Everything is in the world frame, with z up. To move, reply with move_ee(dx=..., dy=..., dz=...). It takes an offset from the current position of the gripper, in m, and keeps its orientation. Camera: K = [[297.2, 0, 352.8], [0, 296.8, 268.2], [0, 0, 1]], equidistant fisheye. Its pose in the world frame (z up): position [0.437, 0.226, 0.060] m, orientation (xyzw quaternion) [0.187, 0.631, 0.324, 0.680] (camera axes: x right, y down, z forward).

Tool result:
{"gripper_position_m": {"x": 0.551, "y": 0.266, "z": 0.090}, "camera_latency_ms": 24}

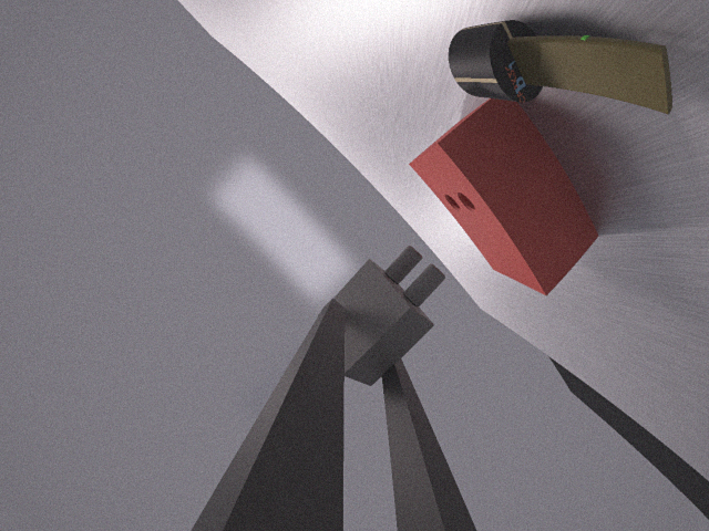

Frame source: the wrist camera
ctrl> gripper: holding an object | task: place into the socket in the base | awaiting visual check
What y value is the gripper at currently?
0.266 m
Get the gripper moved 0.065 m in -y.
move_ee(dx=0.000, dy=-0.065, dz=0.000)
